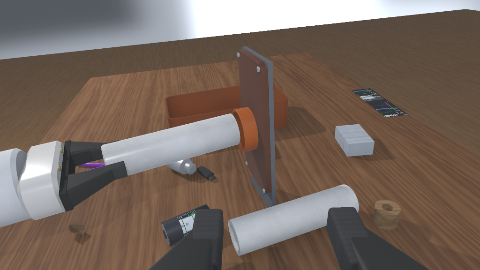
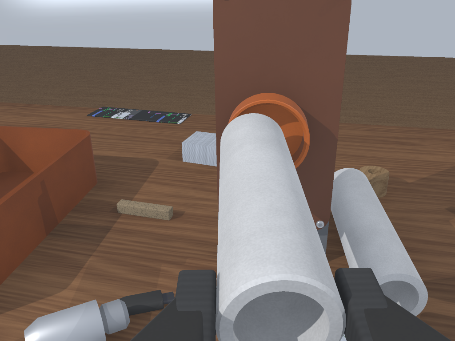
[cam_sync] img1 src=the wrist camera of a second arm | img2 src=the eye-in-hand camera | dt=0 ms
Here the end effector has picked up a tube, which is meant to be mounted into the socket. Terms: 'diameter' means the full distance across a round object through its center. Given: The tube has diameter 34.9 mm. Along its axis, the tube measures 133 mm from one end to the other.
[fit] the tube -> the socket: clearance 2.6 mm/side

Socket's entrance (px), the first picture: (238, 130)
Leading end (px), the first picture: (233, 129)
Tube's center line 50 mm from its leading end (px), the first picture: (189, 140)
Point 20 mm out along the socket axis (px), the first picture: (220, 134)
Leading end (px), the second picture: (252, 144)
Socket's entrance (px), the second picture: (267, 141)
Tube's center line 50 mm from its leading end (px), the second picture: (259, 186)
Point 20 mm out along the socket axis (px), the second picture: (266, 155)
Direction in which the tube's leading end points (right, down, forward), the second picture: [0.00, -0.43, 0.91]
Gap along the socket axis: 3.0 mm
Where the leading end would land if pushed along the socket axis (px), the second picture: (252, 142)
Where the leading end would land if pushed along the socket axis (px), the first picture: (236, 128)
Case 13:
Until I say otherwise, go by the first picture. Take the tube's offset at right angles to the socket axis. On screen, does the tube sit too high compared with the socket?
Yes
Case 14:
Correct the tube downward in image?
Yes
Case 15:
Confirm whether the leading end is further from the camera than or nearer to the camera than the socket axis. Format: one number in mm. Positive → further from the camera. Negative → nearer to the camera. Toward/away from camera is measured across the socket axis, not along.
+7.2
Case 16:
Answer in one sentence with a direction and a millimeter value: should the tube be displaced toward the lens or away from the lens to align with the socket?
It should be displaced 7.2 mm toward the lens.
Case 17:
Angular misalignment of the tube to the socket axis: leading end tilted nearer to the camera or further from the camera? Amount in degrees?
Further, 5.3°
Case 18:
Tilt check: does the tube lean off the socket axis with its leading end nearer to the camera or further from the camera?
Further
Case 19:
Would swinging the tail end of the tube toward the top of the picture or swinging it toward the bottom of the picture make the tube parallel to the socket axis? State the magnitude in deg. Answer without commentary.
Up, 3.0°
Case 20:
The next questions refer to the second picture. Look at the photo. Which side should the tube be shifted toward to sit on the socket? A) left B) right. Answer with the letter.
B
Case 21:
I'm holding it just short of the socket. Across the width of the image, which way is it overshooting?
To the left.
